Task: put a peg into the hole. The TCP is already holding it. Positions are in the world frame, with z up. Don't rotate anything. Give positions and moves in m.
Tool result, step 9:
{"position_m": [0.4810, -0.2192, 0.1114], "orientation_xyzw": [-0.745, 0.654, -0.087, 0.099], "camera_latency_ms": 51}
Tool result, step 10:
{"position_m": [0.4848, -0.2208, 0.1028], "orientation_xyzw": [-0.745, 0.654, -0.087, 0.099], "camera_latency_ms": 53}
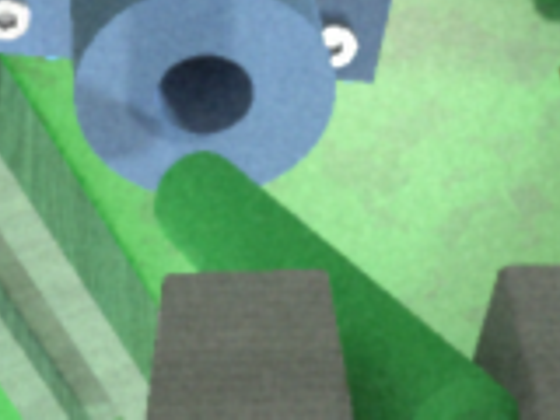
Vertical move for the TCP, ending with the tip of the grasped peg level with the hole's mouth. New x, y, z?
[0.4848, -0.2208, 0.0988]
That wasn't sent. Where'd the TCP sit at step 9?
[0.4810, -0.2192, 0.1114]
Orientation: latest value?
[-0.745, 0.654, -0.087, 0.099]
